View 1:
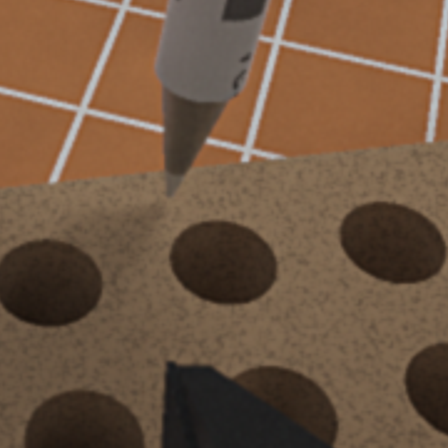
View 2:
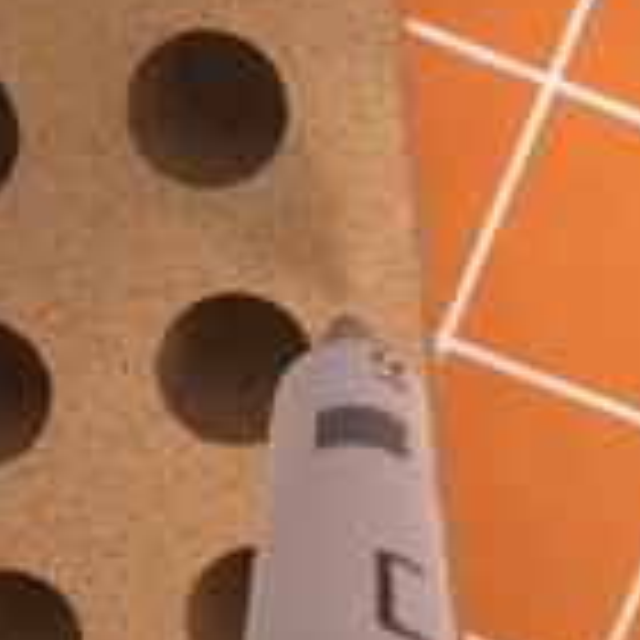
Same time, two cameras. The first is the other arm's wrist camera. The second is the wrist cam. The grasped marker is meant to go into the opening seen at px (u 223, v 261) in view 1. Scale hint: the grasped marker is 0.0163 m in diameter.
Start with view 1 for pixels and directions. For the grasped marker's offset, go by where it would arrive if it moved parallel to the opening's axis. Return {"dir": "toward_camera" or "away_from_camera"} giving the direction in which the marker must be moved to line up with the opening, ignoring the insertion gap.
{"dir": "toward_camera"}
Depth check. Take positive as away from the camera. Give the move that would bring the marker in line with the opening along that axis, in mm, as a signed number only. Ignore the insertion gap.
-11.0
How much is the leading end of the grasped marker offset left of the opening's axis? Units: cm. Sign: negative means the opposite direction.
+1.28
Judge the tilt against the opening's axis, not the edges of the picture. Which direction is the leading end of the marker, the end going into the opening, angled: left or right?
left
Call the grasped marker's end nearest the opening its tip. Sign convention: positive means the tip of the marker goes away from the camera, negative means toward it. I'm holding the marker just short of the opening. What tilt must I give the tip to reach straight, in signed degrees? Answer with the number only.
5
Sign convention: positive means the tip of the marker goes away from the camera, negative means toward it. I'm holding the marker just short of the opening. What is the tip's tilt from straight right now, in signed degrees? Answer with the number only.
-5
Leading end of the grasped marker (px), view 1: (169, 195)
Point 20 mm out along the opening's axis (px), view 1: (242, 192)
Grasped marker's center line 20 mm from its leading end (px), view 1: (189, 117)
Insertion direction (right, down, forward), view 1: [-0.02, 0.63, 0.78]
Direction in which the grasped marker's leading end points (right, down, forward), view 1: [-0.07, 0.69, 0.72]
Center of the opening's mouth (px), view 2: (235, 369)
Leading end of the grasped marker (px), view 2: (348, 312)
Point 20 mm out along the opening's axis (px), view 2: (210, 427)
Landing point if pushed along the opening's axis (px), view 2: (350, 306)
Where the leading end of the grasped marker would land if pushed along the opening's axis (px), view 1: (167, 204)
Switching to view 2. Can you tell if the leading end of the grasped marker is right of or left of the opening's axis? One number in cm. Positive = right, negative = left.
+1.13
